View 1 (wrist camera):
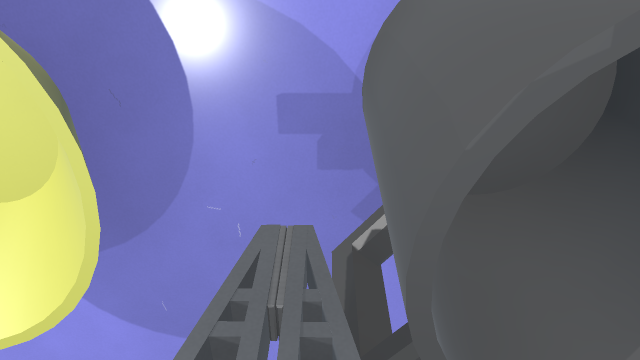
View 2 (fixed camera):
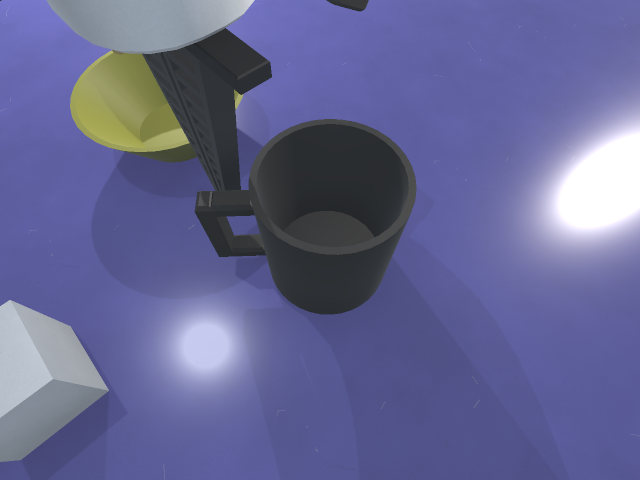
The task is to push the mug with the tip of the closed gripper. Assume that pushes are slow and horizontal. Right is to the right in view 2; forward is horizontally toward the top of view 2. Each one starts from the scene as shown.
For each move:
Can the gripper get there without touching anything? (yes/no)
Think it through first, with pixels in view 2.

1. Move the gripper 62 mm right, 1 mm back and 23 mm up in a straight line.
Path of the gripper's tip: [228, 192] to [333, 168]
Height above the table: 40 mm to 63 mm
After 13 mm, a finger hits the mug at [262, 151].
Answer: no

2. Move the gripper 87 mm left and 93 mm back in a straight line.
Path of the gripper's tip: [228, 192] to [18, 353]
Height above the table: 40 mm to 40 mm
After 12 mm, a finger hits the mug at [203, 192].
Answer: no

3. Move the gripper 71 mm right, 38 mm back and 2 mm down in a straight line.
Path of the gripper's tip: [228, 192] to [349, 251]
Height above the table: 40 mm to 38 mm
After 10 mm, a finger hits the mug at [255, 160].
Answer: no
